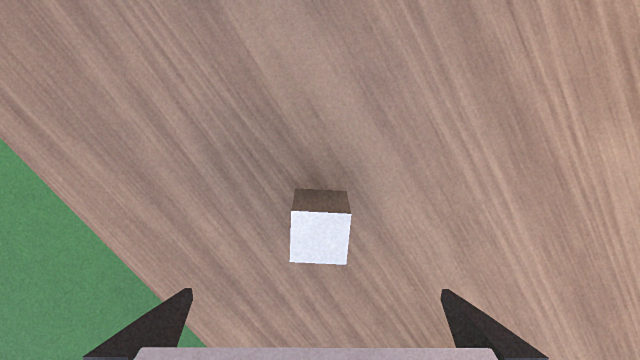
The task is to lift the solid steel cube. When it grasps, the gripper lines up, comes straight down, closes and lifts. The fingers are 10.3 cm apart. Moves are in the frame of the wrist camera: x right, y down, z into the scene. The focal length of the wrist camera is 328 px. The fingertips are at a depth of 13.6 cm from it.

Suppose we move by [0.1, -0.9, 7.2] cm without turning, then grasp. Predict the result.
The fingers miss it, and close on air.
